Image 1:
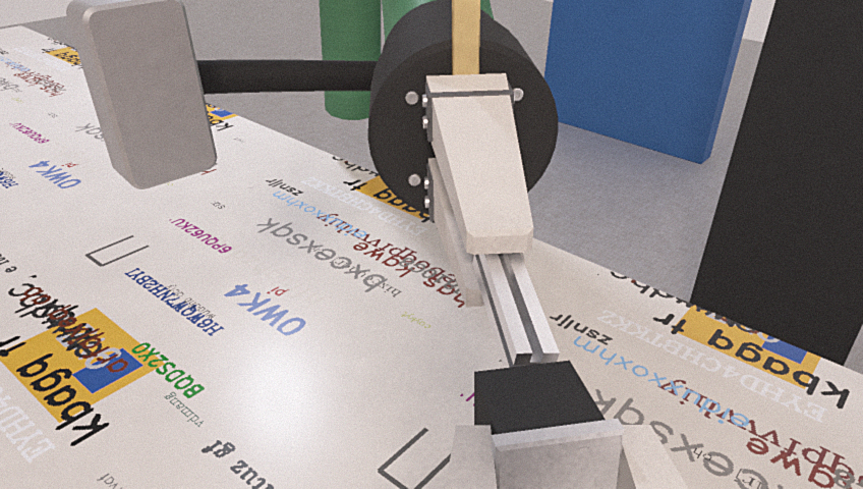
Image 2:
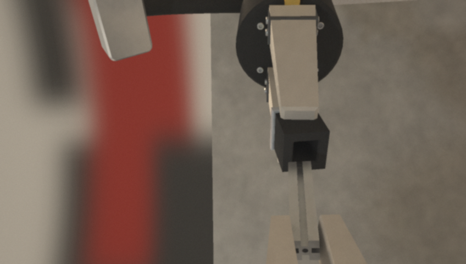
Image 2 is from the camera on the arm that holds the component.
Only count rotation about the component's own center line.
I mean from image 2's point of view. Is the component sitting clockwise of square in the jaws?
no
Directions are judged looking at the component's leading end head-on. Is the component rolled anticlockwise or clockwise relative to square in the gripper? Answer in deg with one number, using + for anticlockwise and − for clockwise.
-7
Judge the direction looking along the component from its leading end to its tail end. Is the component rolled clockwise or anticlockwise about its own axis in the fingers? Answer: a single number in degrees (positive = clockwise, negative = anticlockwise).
7
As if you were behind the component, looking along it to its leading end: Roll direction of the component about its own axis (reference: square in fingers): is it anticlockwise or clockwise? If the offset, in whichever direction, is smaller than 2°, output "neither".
anticlockwise
